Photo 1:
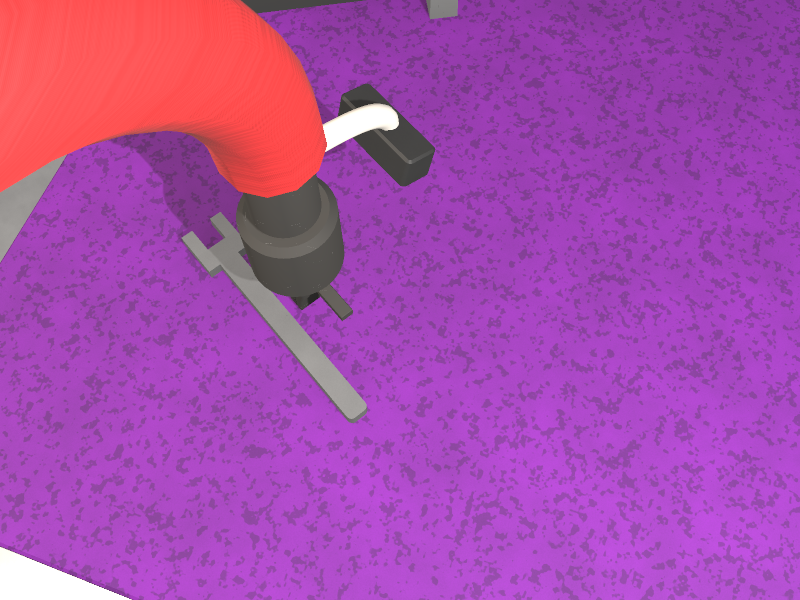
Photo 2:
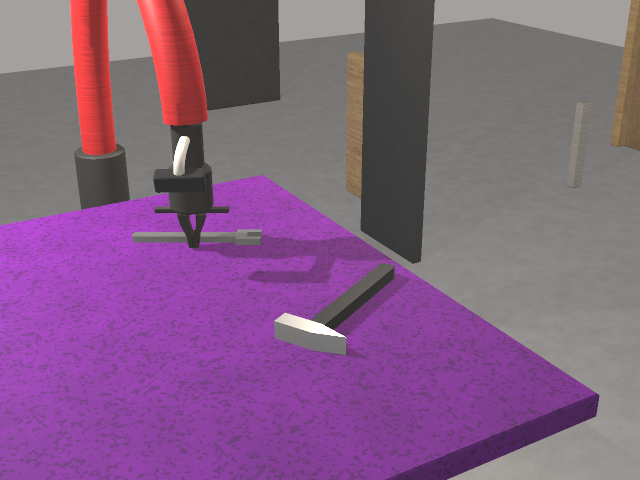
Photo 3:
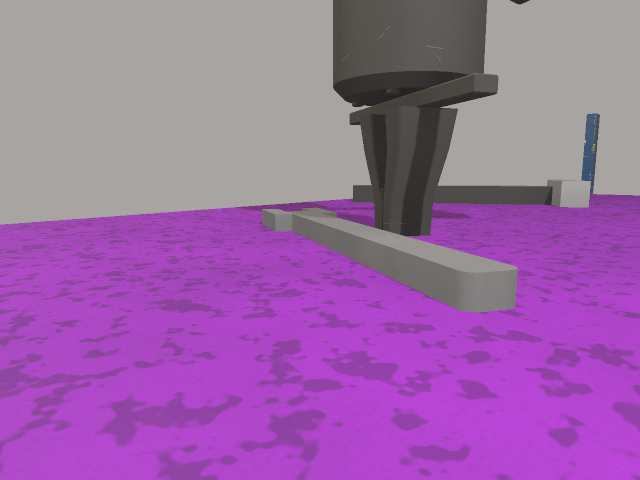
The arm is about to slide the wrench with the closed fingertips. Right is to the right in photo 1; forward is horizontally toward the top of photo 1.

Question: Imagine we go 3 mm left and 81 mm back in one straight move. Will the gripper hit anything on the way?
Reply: Yes.
